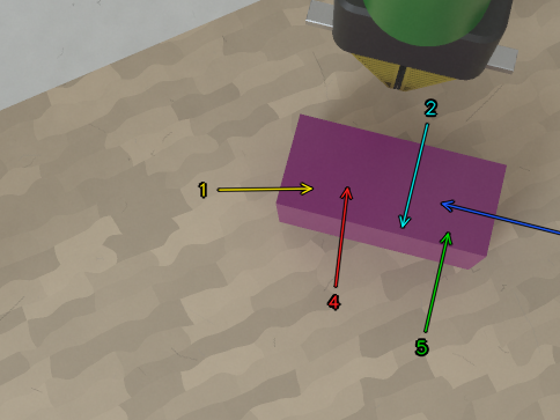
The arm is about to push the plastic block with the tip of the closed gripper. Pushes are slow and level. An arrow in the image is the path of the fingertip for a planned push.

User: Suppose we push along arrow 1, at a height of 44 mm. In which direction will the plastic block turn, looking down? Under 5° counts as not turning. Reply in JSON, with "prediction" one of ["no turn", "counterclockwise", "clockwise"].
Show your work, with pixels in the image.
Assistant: The push goes from (218, 189) to (311, 188).
In the image, it goes mostly right.
The center of mass is at (387, 194). Projected to the push's height, it's at (390, 187).
The push's line passes through the center of mass.
Pushing right, through the center of mass, slides it with almost no turn.
Answer: {"prediction": "no turn"}
